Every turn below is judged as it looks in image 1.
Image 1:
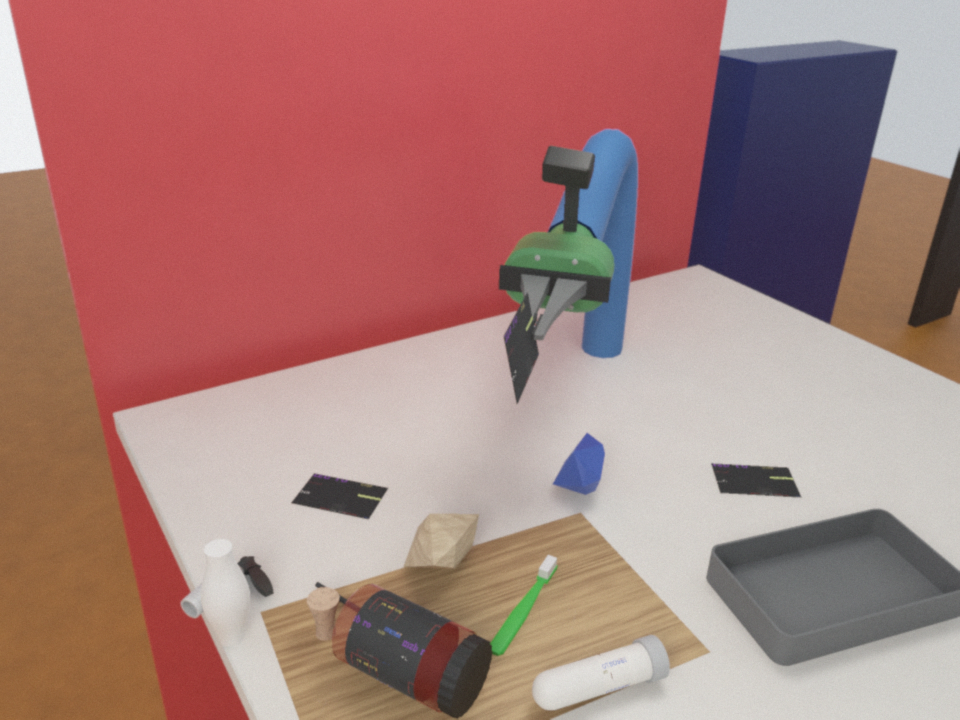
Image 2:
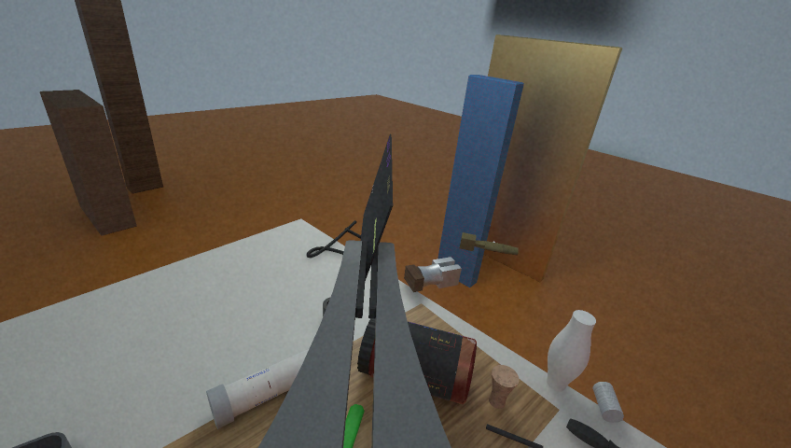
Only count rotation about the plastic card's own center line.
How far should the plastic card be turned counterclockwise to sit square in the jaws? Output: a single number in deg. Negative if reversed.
-13.3

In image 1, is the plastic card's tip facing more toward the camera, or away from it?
Toward
